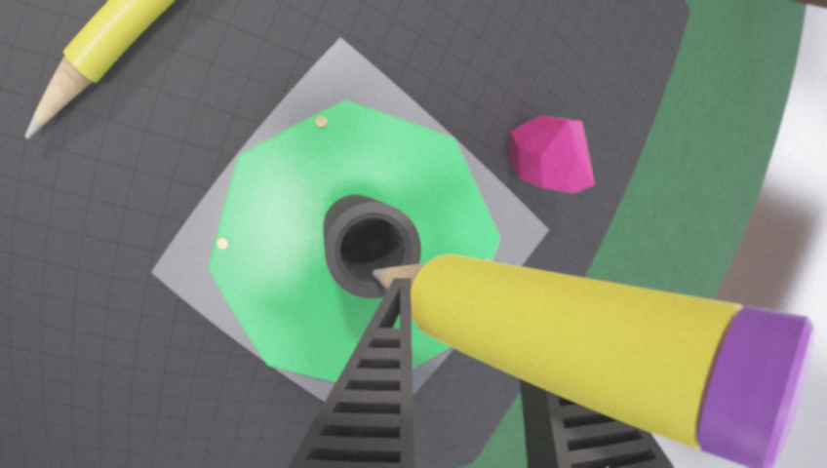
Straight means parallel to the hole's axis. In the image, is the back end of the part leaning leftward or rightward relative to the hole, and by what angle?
Rightward, 19°
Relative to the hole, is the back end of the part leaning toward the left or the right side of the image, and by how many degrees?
Toward the right side, 19 degrees
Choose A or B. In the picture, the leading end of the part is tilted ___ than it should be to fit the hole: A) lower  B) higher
A
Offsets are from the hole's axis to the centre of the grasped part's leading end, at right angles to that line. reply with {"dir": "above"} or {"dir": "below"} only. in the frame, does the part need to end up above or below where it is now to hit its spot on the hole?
{"dir": "above"}
